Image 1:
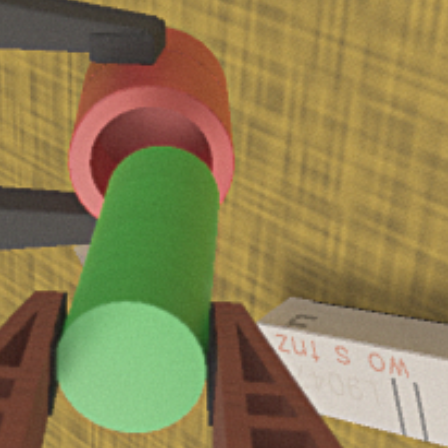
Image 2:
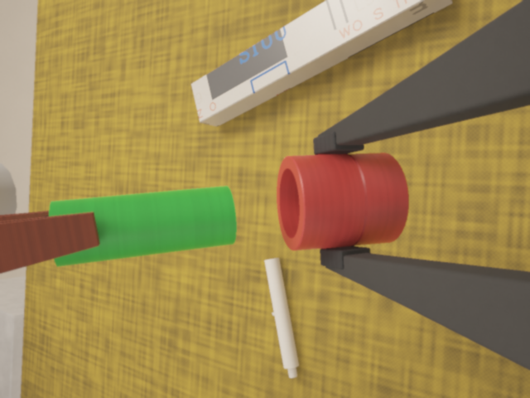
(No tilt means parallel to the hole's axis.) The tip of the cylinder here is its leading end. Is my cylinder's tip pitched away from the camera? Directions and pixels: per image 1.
Yes.
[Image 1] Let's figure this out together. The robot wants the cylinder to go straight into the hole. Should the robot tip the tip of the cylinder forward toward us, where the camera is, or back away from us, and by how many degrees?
Forward toward us, 2 degrees.
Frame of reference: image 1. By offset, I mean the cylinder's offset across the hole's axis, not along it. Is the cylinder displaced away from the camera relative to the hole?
No
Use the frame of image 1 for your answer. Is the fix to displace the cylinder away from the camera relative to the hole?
Yes
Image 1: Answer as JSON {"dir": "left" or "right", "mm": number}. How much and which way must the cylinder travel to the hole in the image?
{"dir": "left", "mm": 3}
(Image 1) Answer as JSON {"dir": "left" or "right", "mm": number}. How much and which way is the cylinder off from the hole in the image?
{"dir": "right", "mm": 3}
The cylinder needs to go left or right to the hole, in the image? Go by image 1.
Left
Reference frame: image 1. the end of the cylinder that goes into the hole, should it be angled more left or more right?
left
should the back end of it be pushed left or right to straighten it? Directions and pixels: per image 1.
right
